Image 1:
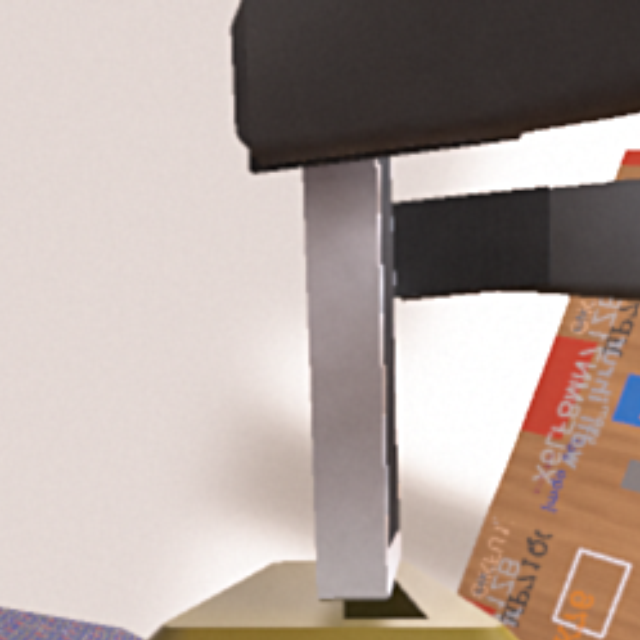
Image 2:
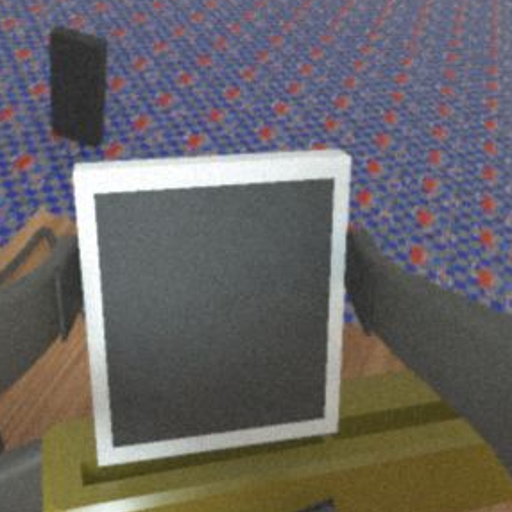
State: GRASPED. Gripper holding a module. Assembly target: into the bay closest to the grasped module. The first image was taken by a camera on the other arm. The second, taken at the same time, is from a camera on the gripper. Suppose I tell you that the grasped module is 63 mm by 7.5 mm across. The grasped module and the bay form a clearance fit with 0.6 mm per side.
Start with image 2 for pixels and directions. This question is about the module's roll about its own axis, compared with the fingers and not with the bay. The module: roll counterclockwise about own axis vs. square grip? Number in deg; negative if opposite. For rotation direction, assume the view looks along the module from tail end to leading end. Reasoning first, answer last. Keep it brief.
Across its leading end, its midline runs from (98, 457) to (332, 424)
Square in the fingers, that would run from (100, 442) to (338, 437)
So it's rolled about 10° counterclockwise
Answer: 10

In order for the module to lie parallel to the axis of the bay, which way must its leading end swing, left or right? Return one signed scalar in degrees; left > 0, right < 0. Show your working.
Leading end at (219, 440)
50 mm back along its center line: (216, 266)
If it were straight, that would be at (224, 267)
The difference has a component of 7.8 px left
At about 4.15 px/mm, that's 7.8 / 4.15 = 1.9 mm
Its tail end leans asin(1.9 / 50) = 2° that way, so its leading end points right
Answer: 2

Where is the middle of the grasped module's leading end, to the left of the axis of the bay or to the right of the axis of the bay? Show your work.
Leading end at (219, 440), bay at (206, 452)
Gap along the axis ≈ 2.5 mm
Pushed straight in, it lands at (219, 447)
Its miss has a component of 13.2 px right
Scale that way ≈ 3.78 px/mm
Offset = 13.2 / 3.78 = 3.5 mm
Answer: Right

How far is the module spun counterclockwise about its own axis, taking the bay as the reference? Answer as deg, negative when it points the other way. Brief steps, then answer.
Across its leading end, its midline runs from (98, 457) to (332, 424)
Matched to the bay, that would run from (99, 463) to (329, 418)
So it's rolled about 5° clockwise
Answer: -5

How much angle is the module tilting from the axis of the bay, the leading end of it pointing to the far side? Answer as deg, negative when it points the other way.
-1

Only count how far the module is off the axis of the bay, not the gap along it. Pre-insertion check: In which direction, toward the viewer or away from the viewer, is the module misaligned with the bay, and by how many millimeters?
Away from the viewer, 1.8 mm

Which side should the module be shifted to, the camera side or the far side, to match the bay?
The camera side, 1.8 mm.
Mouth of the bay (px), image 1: (375, 593)
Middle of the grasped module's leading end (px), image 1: (369, 573)
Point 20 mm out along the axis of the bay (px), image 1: (376, 443)
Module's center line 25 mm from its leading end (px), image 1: (364, 389)
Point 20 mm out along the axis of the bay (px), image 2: (207, 387)
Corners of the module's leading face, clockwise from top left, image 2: (98, 447), (327, 415), (337, 432), (98, 467)
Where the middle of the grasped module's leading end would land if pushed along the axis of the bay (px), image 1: (369, 591)

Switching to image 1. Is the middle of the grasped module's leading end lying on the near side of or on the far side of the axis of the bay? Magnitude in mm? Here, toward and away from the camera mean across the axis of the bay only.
3.8 mm to the far side

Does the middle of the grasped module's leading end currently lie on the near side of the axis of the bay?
No
